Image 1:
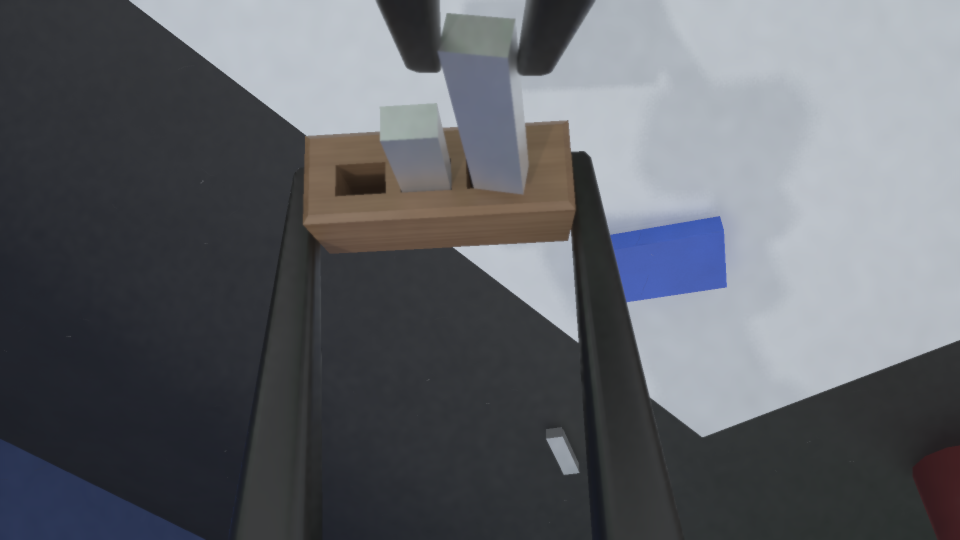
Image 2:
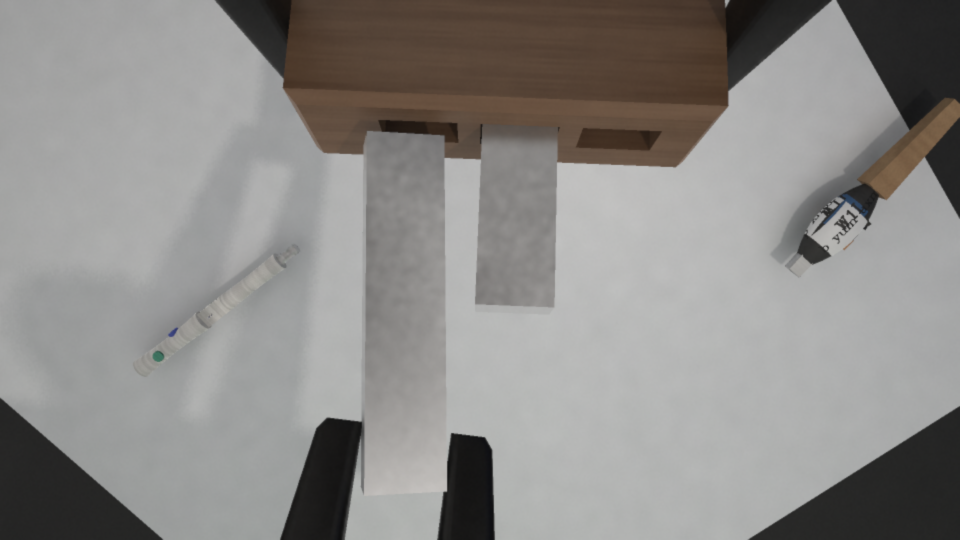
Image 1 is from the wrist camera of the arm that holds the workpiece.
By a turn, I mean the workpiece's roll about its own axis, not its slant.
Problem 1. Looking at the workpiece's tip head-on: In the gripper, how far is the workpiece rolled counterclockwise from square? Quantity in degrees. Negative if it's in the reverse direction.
+10.0
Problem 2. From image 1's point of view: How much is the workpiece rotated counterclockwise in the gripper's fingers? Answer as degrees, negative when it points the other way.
-10.0
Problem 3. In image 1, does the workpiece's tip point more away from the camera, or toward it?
away
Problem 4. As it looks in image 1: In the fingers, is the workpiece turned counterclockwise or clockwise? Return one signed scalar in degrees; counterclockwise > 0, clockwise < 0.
-10.0
